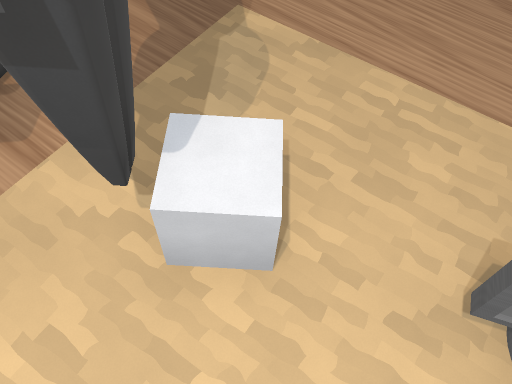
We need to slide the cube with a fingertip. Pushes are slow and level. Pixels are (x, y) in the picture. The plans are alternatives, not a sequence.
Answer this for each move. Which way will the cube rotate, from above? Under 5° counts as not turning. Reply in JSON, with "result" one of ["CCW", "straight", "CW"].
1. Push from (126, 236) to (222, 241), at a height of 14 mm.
{"result": "CCW"}
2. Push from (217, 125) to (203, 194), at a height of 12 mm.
{"result": "CCW"}
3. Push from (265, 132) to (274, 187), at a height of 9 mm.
{"result": "CW"}
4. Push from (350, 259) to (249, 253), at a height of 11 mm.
{"result": "CW"}
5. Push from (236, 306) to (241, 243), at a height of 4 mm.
{"result": "CCW"}
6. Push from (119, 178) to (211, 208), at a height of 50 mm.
{"result": "CCW"}
